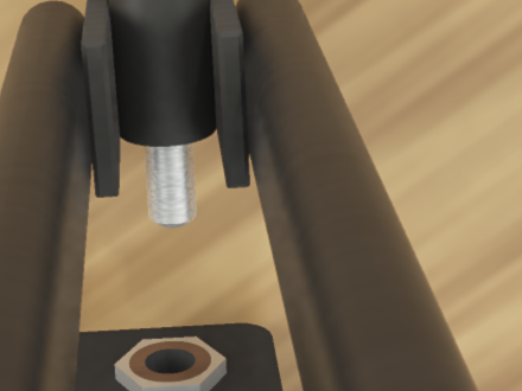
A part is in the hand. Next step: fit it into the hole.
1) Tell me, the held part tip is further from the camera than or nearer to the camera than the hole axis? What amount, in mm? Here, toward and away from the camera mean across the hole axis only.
0 mm

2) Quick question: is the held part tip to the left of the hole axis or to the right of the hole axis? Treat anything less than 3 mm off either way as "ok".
ok

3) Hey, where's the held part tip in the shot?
x=173, y=221

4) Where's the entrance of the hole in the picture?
x=170, y=361

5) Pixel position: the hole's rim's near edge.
x=170, y=374

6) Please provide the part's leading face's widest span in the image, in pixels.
33

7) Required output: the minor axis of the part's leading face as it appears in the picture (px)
13

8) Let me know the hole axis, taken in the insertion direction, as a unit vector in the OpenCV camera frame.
[0.07, 0.95, 0.31]

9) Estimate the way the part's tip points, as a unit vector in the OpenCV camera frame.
[0.07, 0.95, 0.31]

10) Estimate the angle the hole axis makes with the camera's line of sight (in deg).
60.9

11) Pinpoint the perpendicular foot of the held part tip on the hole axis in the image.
x=160, y=221

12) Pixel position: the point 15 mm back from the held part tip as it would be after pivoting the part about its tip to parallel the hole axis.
x=165, y=96

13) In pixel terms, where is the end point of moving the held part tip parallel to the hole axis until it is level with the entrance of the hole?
x=181, y=360
